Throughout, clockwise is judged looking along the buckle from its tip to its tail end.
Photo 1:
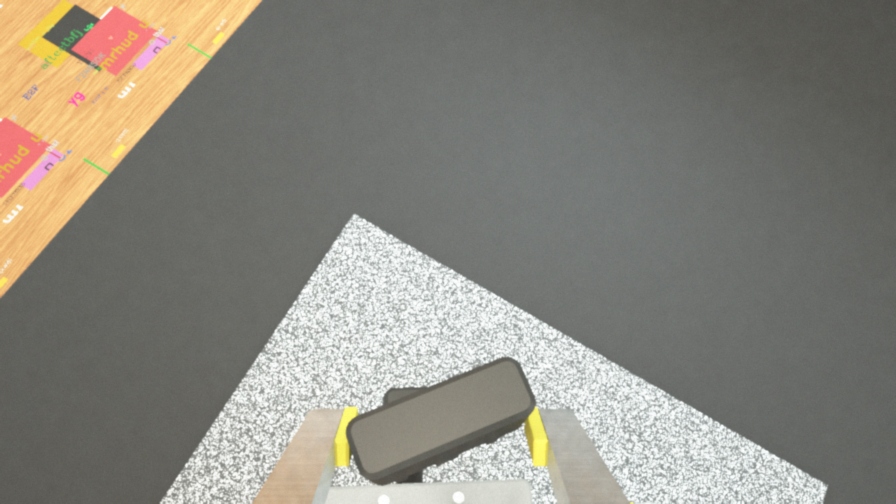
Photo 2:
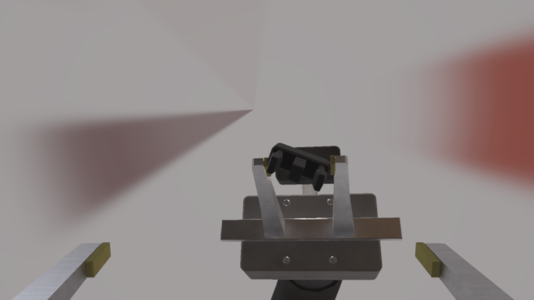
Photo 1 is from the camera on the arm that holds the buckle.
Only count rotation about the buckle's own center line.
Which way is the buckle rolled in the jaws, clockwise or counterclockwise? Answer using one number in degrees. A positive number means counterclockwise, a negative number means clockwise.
-22
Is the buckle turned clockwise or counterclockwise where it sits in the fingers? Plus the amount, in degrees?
22 deg clockwise
